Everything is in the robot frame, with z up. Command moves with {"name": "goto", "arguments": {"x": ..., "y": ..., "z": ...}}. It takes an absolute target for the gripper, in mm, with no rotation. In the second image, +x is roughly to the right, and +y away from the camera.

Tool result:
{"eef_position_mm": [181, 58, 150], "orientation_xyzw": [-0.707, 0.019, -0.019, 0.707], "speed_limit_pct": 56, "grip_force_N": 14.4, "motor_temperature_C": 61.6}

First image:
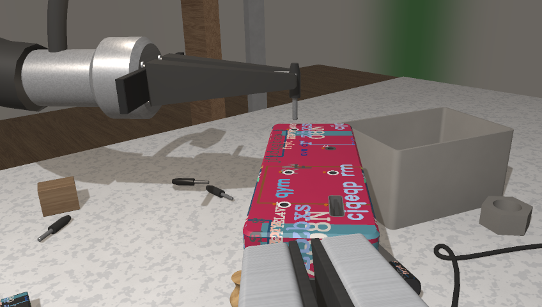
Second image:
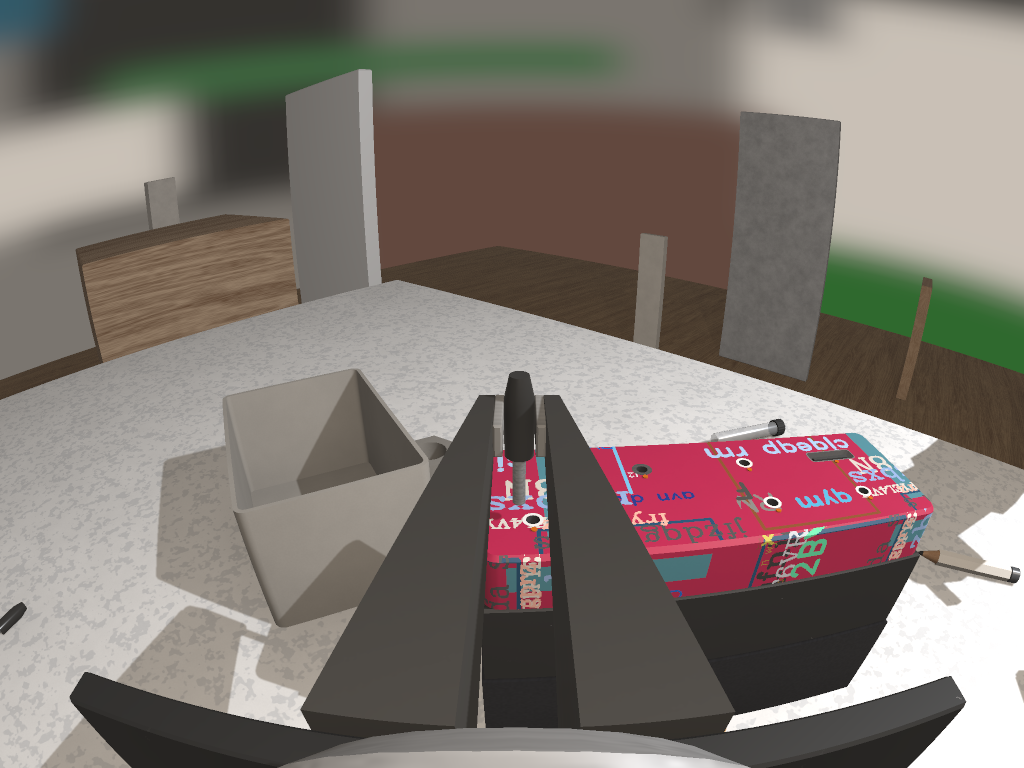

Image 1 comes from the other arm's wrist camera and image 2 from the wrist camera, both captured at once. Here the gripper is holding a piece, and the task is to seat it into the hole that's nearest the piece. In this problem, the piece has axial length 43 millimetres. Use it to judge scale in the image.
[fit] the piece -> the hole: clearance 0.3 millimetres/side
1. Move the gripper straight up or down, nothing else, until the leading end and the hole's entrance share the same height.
{"name": "goto", "arguments": {"x": 181, "y": 58, "z": 143}}

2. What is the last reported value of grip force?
14.4 N
